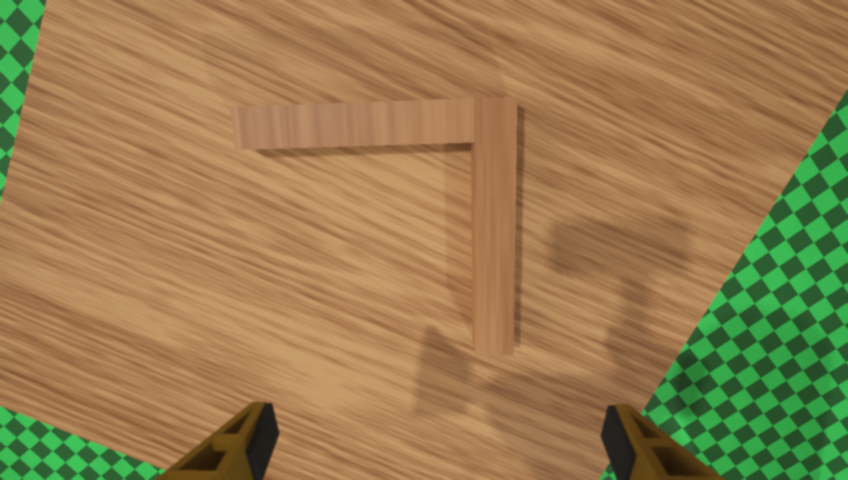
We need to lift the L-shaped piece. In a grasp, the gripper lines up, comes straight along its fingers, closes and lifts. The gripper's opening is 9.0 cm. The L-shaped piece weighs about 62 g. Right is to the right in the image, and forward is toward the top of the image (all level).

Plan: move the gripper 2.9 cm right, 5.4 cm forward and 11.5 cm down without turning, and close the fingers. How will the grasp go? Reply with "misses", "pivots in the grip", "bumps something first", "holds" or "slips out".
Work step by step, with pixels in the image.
Open fingertips: (407, 182) and (589, 181)
Their height above the table: 1.4 cm
Way in: clear.
The fingers overlap it by 0.9 cm from their tips.
Width at the pads: 1.9 cm
Once gripped, the pads press on it head-on.
Weight: about 62 g
Center of mass: (430, 182)
The pads can hold that.
Answer: holds
